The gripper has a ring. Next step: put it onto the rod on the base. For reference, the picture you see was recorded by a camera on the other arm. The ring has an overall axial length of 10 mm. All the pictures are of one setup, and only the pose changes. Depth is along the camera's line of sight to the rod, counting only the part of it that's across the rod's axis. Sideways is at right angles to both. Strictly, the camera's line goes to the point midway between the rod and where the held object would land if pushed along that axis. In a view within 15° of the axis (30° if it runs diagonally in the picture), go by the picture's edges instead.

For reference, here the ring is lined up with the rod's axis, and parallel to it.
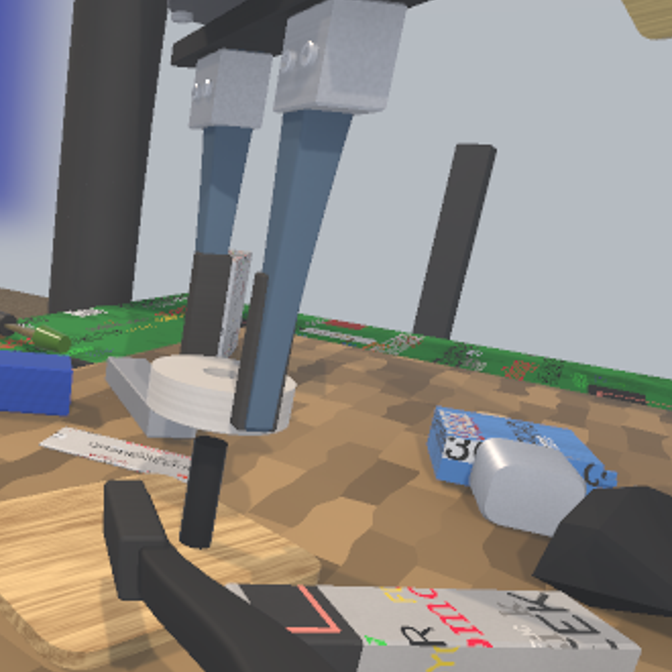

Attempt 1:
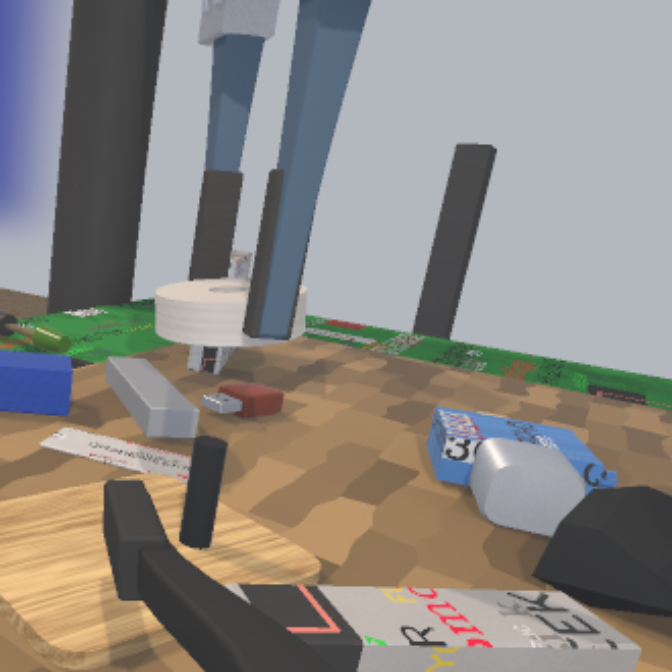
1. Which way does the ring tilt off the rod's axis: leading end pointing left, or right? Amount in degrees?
8° right
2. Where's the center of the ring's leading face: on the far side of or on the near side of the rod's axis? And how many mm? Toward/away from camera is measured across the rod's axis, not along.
0 mm
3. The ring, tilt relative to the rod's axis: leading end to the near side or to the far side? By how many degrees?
3° to the far side

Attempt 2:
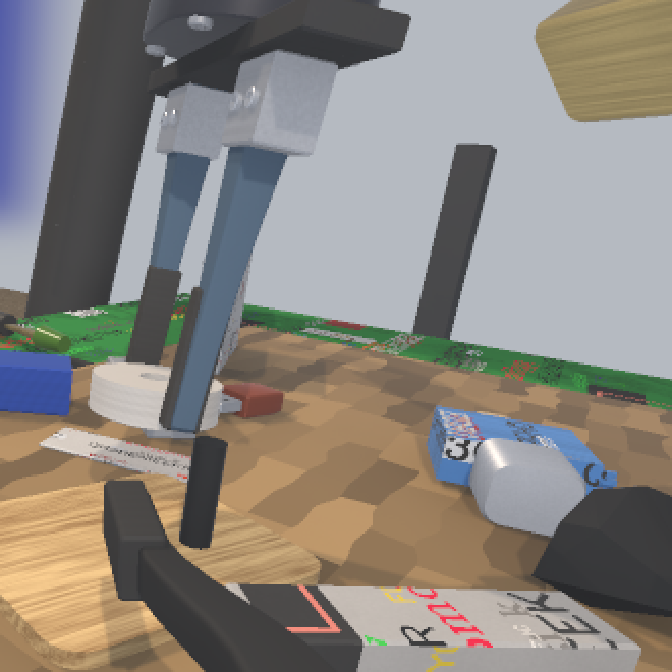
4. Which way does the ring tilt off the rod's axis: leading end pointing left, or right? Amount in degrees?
0°
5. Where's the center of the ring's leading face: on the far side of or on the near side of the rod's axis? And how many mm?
10 mm to the far side
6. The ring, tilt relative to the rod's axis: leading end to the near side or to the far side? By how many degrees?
3° to the near side

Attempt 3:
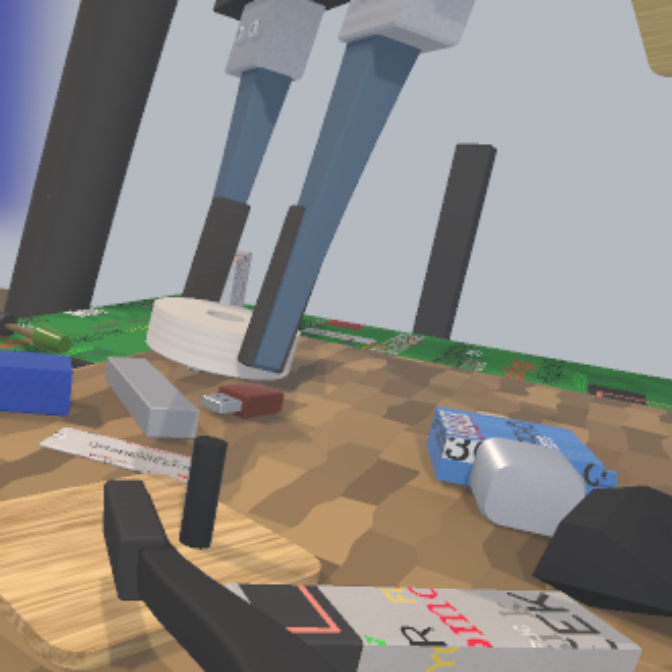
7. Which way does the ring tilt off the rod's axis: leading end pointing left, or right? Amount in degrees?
5° left
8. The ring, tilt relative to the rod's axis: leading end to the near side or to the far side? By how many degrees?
1° to the far side

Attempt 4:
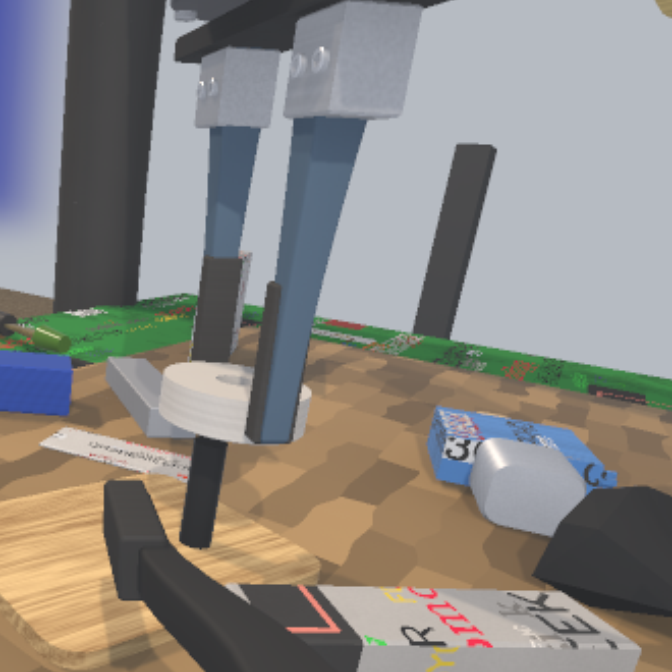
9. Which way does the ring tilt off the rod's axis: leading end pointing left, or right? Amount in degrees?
0°
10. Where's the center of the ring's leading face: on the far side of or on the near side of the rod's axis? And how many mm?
3 mm to the near side
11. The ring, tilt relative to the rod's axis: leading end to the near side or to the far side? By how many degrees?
0°

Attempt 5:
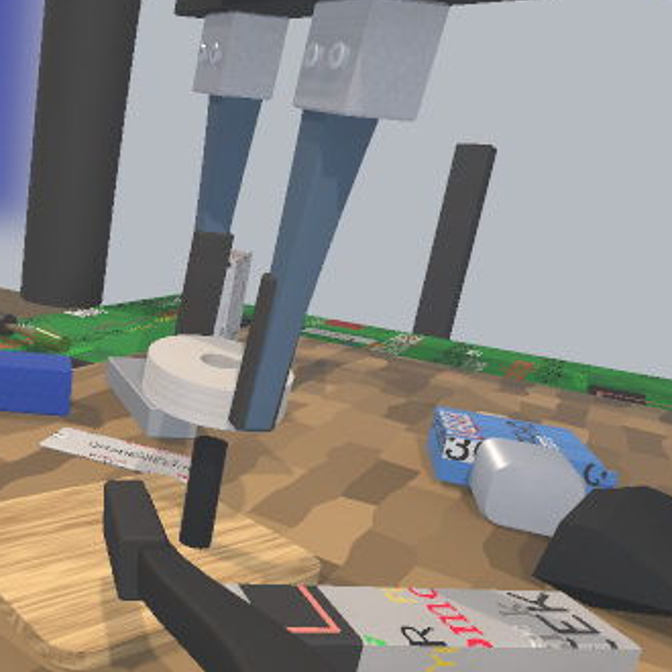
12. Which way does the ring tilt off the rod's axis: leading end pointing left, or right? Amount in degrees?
3° left
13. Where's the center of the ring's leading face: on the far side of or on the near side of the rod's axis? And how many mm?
1 mm to the near side
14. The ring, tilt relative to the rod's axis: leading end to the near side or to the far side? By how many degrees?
8° to the far side

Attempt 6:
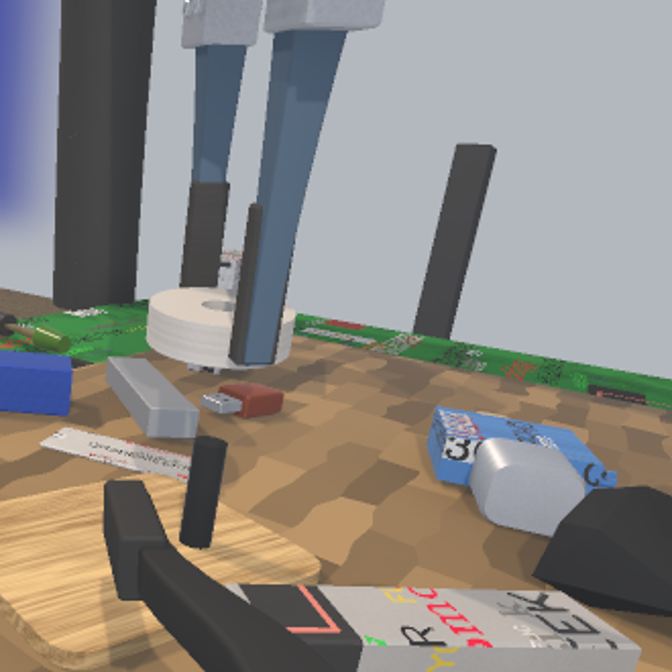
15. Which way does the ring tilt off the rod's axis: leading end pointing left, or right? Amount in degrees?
1° right
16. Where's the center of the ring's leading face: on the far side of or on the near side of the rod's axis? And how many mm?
3 mm to the far side
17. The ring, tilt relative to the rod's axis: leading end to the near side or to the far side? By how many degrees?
7° to the far side

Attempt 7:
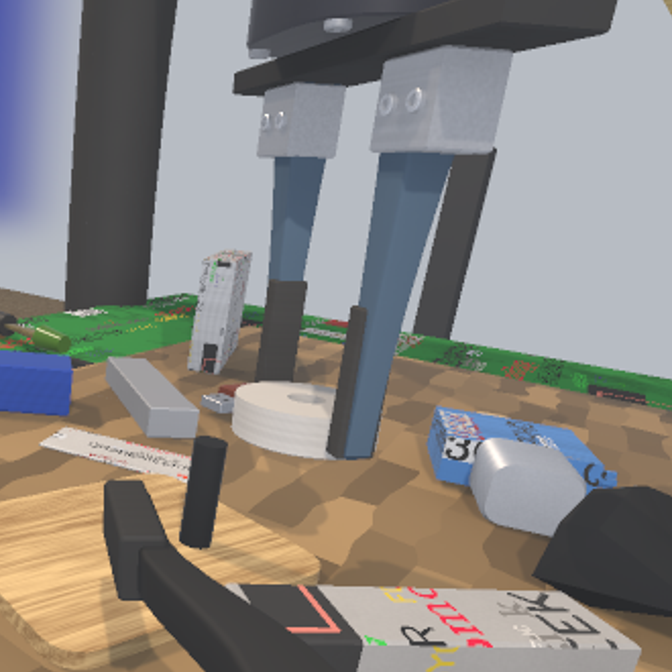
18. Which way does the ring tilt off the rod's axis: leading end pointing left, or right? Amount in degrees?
3° right
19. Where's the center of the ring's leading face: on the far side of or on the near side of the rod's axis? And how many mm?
10 mm to the far side
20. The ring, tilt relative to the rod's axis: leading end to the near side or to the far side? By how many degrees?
1° to the near side
